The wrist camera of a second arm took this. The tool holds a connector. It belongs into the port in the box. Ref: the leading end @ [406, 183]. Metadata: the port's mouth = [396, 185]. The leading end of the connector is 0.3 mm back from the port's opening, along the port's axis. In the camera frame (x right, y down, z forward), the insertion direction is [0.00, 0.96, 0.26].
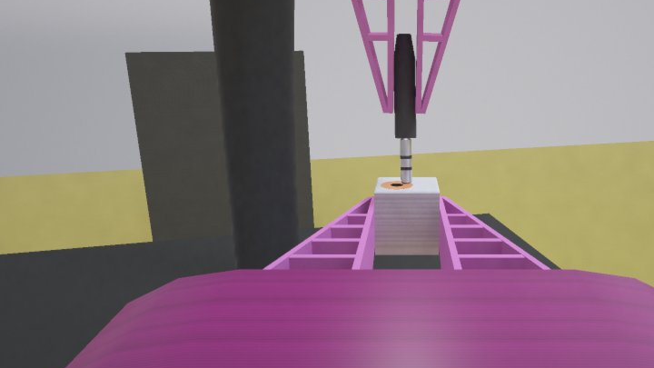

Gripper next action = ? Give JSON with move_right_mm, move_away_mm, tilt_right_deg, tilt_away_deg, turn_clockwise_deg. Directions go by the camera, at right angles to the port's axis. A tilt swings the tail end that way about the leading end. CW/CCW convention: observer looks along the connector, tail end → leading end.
{"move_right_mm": -3.0, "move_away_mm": -0.9, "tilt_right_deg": 1, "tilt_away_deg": -6, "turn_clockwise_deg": 0}
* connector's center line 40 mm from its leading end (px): [404, 49]
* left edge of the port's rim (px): [390, 185]
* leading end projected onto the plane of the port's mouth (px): [406, 184]
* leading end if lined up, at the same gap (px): [396, 184]
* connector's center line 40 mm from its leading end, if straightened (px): [406, 48]
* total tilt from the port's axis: 6.5°
